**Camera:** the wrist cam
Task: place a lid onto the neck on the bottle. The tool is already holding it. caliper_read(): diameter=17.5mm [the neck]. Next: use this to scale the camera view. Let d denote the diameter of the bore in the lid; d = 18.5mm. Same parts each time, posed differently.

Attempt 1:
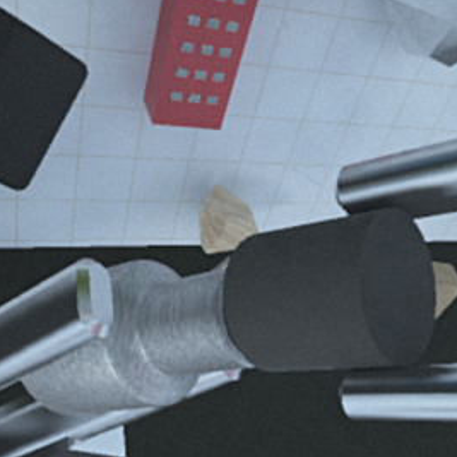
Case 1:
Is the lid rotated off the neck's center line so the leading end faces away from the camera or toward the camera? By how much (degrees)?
Away, 5°
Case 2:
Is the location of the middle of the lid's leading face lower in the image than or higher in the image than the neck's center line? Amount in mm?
Higher, 2 mm
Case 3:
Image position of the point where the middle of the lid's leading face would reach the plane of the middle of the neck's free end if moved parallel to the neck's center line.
x=229, y=310
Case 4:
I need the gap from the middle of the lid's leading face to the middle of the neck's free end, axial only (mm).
8 mm

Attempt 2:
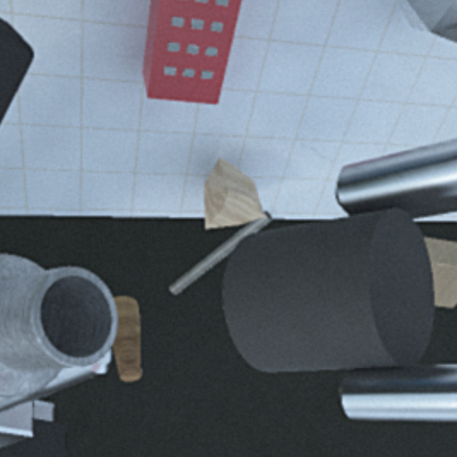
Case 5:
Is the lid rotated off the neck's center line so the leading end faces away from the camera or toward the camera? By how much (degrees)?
Toward, 6°
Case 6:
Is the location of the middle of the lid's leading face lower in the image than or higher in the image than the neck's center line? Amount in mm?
Lower, 2 mm
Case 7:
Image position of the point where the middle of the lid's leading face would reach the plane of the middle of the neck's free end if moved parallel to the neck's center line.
x=130, y=319
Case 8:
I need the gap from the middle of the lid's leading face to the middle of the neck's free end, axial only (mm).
34 mm

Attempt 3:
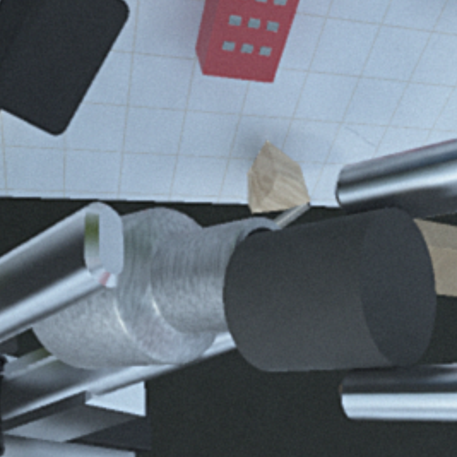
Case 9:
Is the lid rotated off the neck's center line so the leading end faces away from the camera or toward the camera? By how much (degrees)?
0°
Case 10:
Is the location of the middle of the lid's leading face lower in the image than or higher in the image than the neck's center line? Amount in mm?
Lower, 5 mm
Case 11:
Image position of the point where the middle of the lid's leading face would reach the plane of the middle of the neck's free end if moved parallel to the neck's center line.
x=267, y=302
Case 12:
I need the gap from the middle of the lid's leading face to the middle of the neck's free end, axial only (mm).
0 mm

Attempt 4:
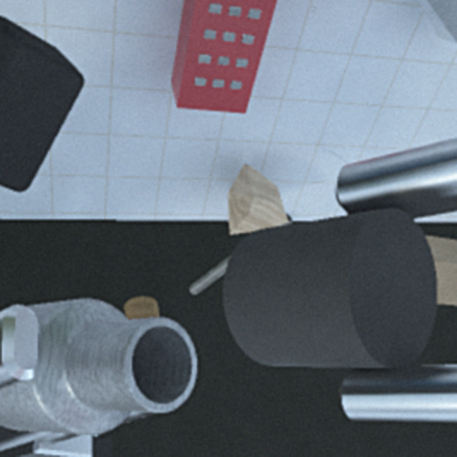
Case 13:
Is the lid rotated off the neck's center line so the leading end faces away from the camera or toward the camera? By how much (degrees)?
Away, 3°
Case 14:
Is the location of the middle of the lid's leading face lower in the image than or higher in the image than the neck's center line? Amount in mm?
Higher, 10 mm
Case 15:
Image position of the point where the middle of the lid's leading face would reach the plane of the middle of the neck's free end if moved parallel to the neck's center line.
x=162, y=309
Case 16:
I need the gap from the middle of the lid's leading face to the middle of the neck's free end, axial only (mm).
26 mm

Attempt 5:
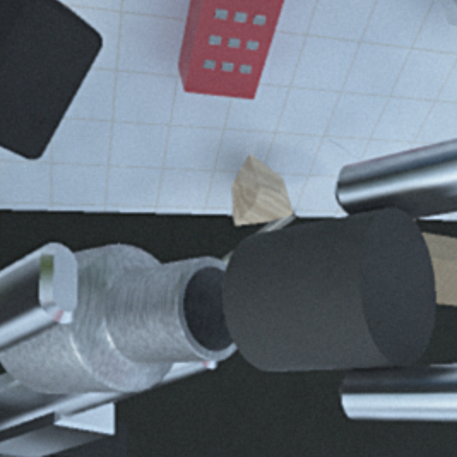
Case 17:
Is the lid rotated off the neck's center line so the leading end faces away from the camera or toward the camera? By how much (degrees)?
0°
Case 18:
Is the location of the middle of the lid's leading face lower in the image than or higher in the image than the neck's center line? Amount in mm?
0 mm
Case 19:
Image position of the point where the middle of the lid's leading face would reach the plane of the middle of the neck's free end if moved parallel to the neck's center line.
x=214, y=309
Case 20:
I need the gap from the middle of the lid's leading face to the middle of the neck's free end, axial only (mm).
12 mm

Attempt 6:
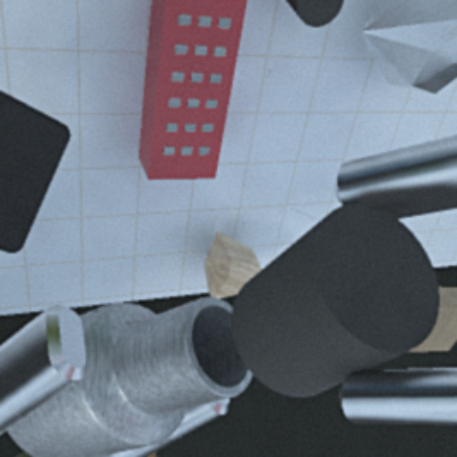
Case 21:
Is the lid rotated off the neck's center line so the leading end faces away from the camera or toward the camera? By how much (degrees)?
Away, 19°
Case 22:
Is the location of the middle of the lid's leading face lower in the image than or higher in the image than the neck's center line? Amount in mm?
Lower, 1 mm
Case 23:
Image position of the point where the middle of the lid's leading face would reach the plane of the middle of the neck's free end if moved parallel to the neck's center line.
x=234, y=350
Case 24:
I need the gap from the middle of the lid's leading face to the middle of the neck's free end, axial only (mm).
12 mm

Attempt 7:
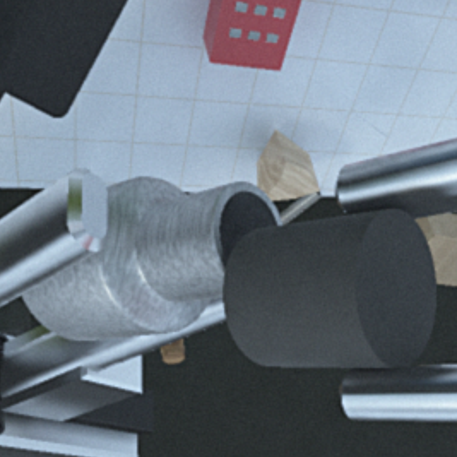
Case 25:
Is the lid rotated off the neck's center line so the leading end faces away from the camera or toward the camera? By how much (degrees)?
Away, 1°
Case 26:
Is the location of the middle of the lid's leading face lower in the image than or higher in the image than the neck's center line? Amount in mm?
Lower, 10 mm
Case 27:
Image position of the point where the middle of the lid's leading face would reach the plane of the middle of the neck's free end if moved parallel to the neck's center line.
x=261, y=298
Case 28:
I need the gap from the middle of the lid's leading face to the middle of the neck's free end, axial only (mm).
2 mm

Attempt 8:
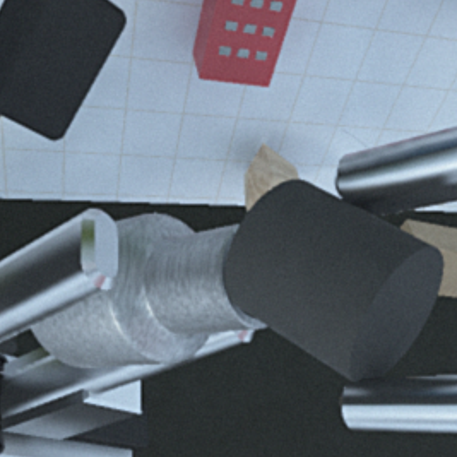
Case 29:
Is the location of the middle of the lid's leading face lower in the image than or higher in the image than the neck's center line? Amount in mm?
Higher, 4 mm
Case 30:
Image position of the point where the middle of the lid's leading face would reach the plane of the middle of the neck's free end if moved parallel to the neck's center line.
x=237, y=252
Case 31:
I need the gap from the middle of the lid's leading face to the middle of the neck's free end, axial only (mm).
8 mm
